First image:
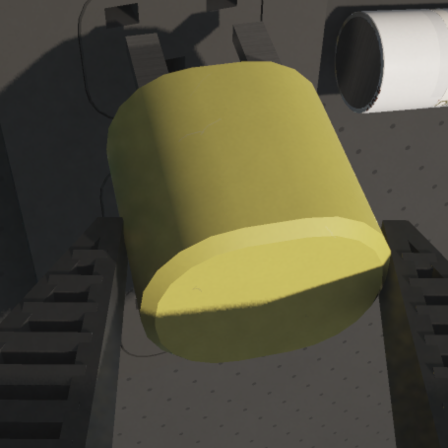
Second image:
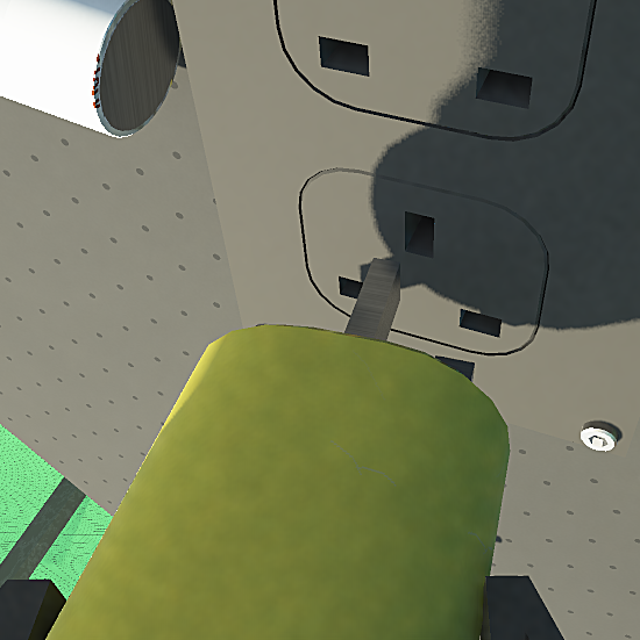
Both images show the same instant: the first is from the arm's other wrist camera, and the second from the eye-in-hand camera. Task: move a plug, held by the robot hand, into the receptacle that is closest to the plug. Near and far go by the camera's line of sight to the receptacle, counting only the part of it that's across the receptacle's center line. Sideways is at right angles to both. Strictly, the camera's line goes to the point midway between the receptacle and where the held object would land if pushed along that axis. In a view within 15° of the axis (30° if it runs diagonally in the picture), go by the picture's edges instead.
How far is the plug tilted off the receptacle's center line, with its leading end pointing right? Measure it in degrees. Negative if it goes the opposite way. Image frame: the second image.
-5

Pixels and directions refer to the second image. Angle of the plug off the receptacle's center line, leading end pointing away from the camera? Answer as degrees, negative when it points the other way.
4

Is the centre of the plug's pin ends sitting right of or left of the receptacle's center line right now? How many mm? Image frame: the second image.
1.4 mm left

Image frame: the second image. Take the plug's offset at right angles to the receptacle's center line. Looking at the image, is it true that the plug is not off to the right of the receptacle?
Yes
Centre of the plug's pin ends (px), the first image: (194, 73)
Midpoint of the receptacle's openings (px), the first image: (174, 46)
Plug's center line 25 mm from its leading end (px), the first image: (221, 152)
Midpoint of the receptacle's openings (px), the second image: (418, 268)
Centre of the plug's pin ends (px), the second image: (387, 312)
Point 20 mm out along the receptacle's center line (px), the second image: (373, 362)
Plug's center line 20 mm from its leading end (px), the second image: (351, 417)
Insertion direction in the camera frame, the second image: [0.33, -0.65, 0.69]
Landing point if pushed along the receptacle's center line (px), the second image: (410, 264)
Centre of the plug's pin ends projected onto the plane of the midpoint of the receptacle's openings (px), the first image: (179, 46)
